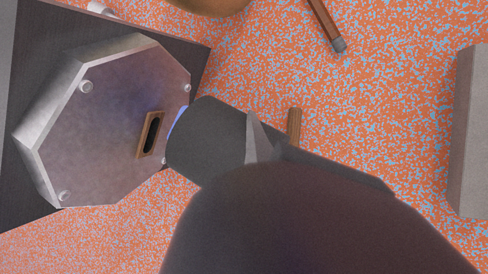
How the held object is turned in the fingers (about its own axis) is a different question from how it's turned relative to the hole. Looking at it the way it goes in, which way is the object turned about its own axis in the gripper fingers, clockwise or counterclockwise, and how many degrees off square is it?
14° clockwise
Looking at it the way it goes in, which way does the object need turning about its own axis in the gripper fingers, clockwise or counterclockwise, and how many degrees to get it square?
14° counterclockwise
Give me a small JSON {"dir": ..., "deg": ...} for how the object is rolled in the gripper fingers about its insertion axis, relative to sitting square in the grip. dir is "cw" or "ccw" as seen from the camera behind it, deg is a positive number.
{"dir": "cw", "deg": 14}
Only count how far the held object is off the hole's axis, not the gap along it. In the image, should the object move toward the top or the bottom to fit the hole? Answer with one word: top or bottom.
bottom
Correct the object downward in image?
Yes
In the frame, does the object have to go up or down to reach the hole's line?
It has to go down in the frame.
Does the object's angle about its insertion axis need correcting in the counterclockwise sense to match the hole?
Yes.
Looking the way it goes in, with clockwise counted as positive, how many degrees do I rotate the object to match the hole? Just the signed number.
-14
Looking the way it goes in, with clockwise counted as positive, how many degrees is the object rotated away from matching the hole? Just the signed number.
+14
